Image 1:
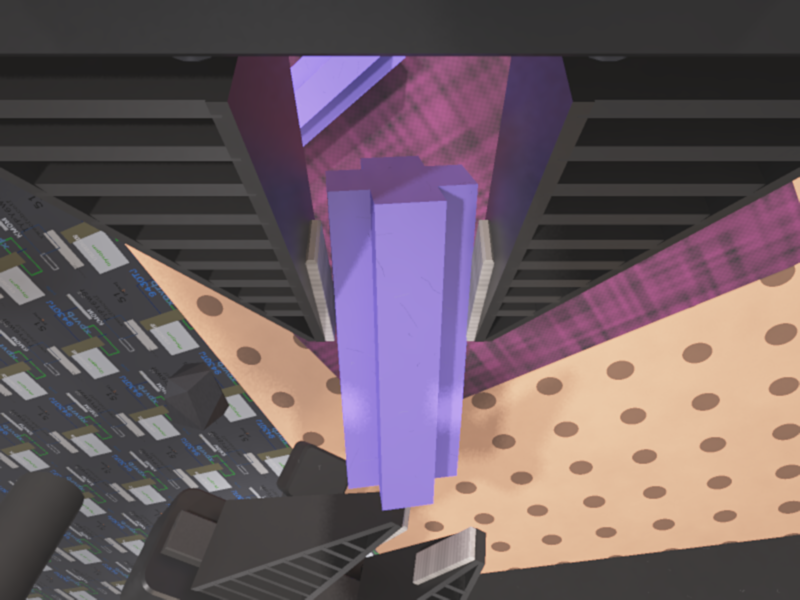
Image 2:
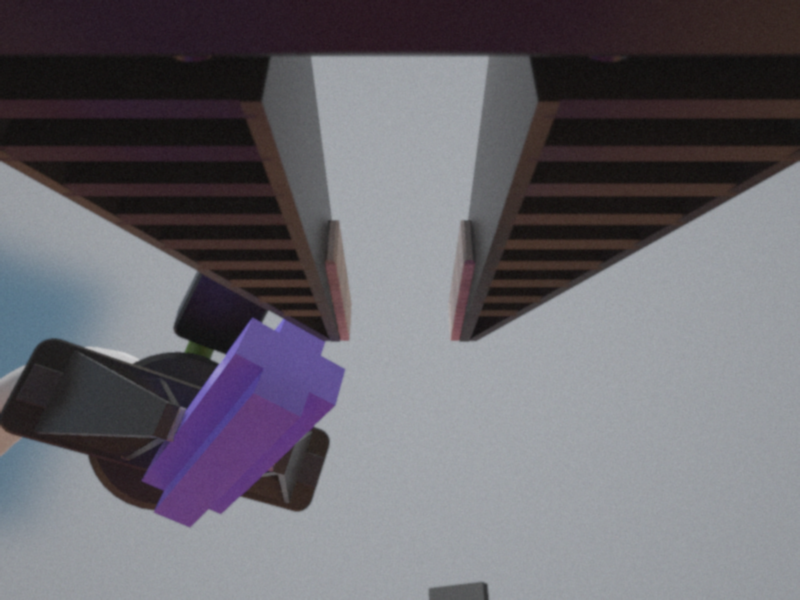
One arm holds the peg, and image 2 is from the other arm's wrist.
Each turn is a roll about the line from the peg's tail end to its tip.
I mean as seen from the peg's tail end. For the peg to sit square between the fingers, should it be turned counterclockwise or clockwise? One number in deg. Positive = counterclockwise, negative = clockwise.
-8
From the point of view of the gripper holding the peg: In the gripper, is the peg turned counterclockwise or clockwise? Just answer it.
Counterclockwise
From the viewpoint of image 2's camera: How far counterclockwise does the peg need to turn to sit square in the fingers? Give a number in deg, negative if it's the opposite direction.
8
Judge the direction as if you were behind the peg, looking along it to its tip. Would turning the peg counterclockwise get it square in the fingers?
No
